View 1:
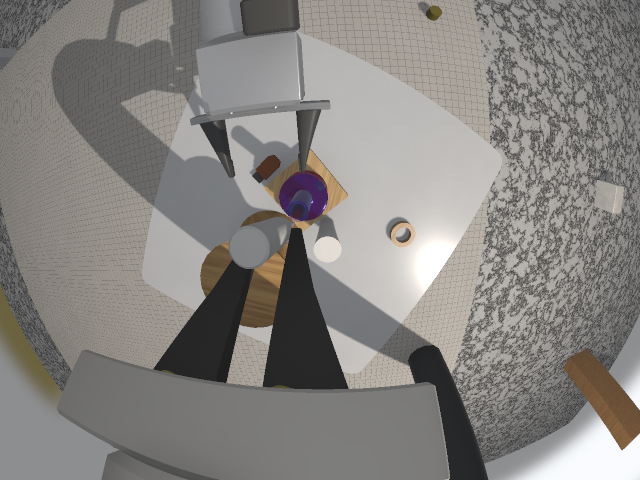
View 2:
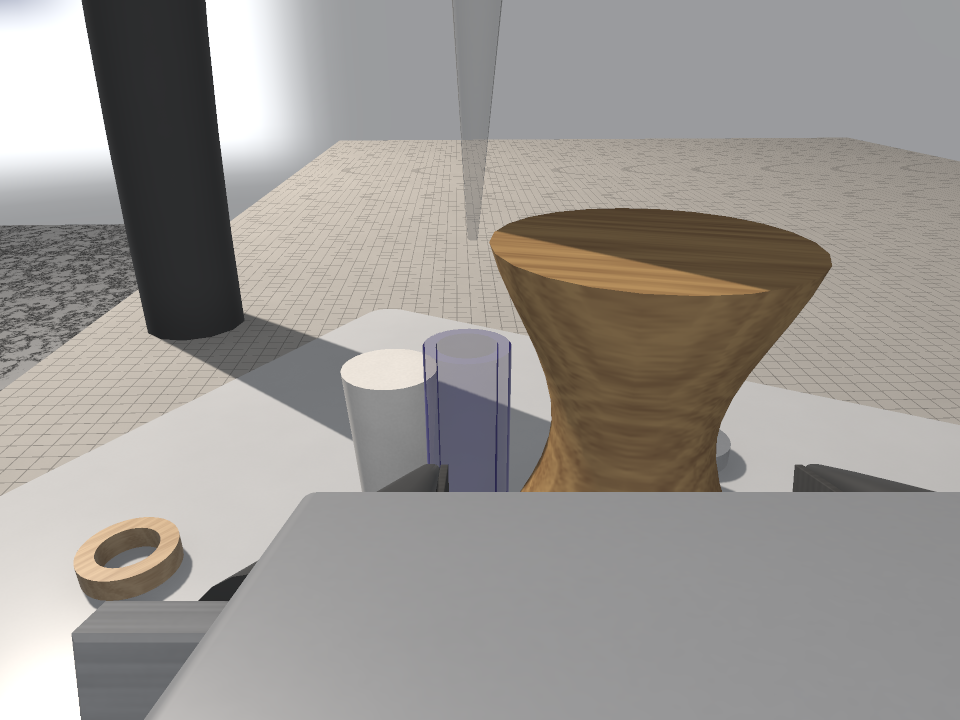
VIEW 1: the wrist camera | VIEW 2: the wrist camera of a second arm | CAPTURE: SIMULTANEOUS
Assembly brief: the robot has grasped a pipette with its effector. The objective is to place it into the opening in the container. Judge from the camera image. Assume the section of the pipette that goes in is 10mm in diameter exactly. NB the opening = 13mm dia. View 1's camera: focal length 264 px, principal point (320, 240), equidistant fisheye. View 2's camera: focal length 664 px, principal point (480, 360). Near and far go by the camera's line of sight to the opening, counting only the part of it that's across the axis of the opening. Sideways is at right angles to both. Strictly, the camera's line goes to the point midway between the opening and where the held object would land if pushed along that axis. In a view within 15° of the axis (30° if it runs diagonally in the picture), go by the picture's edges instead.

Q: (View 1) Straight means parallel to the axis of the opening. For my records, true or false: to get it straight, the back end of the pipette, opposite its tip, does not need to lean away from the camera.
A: False
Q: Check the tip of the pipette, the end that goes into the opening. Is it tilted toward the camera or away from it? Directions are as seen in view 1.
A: Away from it
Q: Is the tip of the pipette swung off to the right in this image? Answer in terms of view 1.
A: Yes.
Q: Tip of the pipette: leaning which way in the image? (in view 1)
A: Right
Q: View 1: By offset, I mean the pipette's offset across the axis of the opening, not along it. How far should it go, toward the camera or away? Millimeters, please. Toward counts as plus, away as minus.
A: +3.9 mm
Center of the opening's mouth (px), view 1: (297, 211)
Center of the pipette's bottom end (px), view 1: (293, 222)
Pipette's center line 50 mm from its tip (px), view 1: (280, 229)
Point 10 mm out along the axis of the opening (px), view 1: (296, 214)
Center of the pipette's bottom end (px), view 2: (472, 238)
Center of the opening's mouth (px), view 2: (467, 345)
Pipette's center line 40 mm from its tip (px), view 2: (476, 14)
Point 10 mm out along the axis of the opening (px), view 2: (466, 299)
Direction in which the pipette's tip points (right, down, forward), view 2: [-0.02, 0.80, 0.60]
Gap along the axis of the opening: 21.6 mm
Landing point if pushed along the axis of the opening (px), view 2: (473, 338)
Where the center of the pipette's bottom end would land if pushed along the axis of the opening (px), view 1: (296, 215)
